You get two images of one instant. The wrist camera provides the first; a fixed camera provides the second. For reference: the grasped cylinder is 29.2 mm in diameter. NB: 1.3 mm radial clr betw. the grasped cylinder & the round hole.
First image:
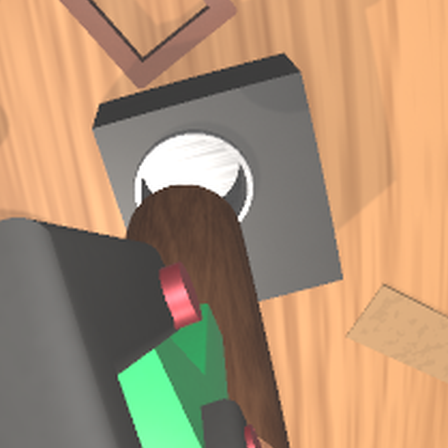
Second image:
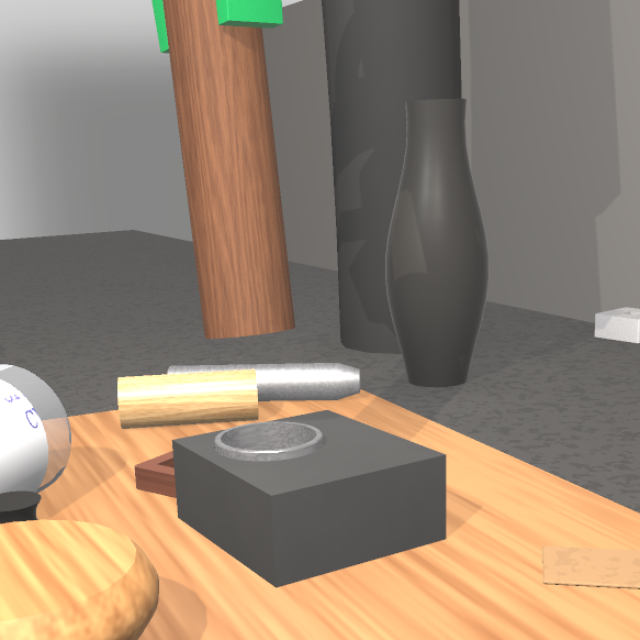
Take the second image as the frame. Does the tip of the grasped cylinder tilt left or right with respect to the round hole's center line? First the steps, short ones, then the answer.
Tip at [250, 332]
50 mm back along its center line: [231, 173]
If it were straight, that would be at [241, 172]
The difference has a component of 10.4 px left
At about 3.22 px/mm, that's 10.4 / 3.22 = 3.2 mm
Its rear end leans asin(3.2 / 50) = 4° that way, so its tip points right
Answer: Right
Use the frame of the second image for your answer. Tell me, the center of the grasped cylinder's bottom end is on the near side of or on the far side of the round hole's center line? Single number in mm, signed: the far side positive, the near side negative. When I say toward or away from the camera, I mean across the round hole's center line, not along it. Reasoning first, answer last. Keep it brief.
The second image: tip at [250, 332], round hole at [268, 435]
The first image: tip at [184, 240], round hole at [194, 190]
Let g be the gap along the axis, d the offset away from the second image's camera, and s the offset to the right in the second image
s ≈ -4.2 mm
In the second image it looks 33.3 mm out along the axis: 0.96 g + 0.28 d = 33.3
In the first image it looks 12.0 mm out along the axis: 0.38 g - 0.87 d + 0.31 s = 12.0
Solving: g = 34.7 mm, d = -0.1 mm
Answer: -0.1
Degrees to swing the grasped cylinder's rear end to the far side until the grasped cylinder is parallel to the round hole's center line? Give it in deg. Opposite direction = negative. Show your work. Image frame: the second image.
If it were straight, the grasped cylinder would be seen about 80° from end-on
It's seen about 86° from end-on
Its rear end leans 86 - 80 = 6° to the far side, so its tip points to the near side
Answer: -6
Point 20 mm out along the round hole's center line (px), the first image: [197, 218]
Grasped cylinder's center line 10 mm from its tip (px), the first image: [184, 254]
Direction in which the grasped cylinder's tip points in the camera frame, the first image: [0.07, -0.32, 0.95]
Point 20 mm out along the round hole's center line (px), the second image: [265, 376]
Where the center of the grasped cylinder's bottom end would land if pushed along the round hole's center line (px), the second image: [255, 436]
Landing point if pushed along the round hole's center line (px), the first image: [180, 188]
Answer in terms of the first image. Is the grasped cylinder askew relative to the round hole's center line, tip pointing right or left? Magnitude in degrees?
1° right
